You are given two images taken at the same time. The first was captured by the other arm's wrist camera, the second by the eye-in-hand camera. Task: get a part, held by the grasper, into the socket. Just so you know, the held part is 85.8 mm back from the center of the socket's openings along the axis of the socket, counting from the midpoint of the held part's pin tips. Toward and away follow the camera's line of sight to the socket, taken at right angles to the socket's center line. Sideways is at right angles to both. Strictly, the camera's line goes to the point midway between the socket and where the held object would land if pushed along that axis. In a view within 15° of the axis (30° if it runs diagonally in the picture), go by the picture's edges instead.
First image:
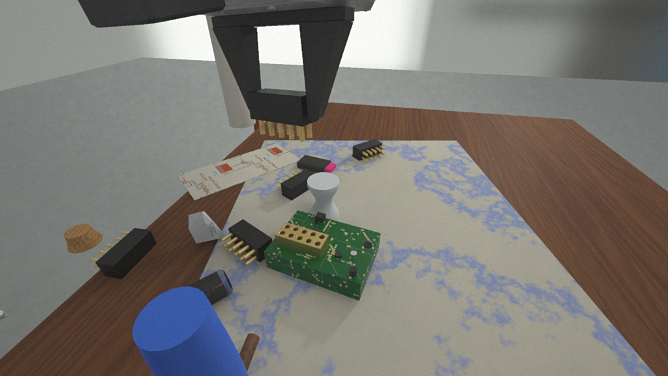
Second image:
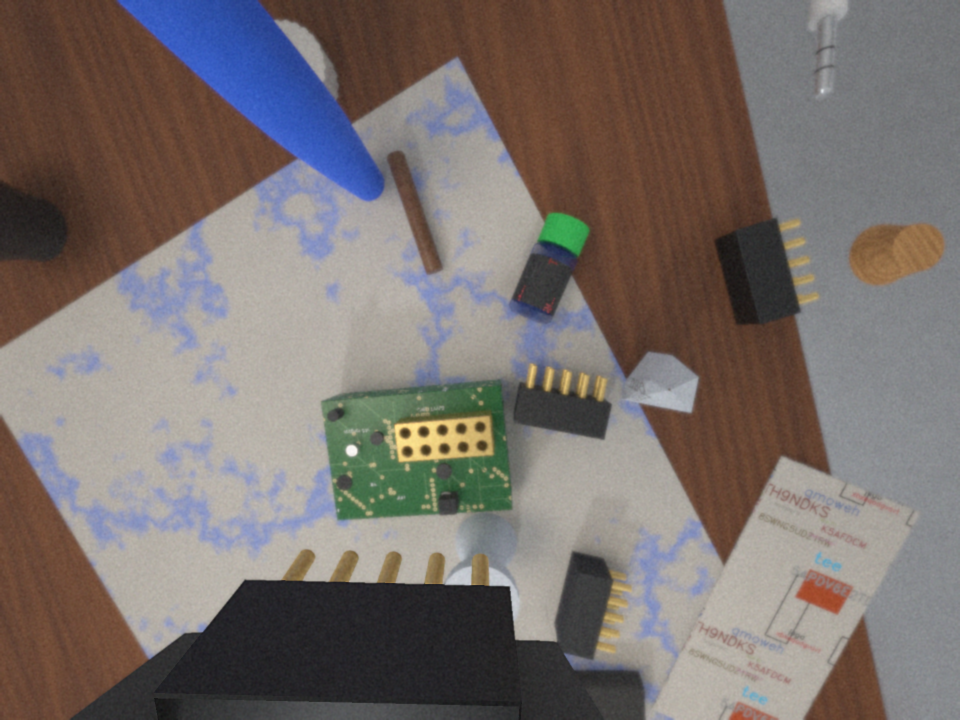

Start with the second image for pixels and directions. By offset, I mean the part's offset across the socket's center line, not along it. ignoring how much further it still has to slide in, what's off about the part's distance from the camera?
it's too close
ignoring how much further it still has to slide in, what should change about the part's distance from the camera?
make it farther
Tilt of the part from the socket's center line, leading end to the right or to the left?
left
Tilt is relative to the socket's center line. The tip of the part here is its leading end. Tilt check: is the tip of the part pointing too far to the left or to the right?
left
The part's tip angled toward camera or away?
toward
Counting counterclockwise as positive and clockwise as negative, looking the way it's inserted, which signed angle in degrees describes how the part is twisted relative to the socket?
-7.7°
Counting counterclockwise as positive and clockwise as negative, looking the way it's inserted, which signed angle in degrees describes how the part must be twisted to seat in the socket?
7.7°
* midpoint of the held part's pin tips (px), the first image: [285, 135]
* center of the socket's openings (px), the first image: [301, 234]
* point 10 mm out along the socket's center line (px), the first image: [301, 225]
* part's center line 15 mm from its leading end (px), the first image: [283, 112]
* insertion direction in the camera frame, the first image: [0.00, 0.82, 0.57]
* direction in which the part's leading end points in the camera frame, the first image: [0.01, 0.89, 0.46]
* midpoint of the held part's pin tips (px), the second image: [394, 577]
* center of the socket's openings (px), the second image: [443, 439]
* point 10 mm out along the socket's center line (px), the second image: [438, 447]
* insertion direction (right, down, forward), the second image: [0.07, -0.09, 0.99]
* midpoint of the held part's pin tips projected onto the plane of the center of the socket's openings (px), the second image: [456, 439]
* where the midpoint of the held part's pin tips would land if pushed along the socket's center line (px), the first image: [295, 232]
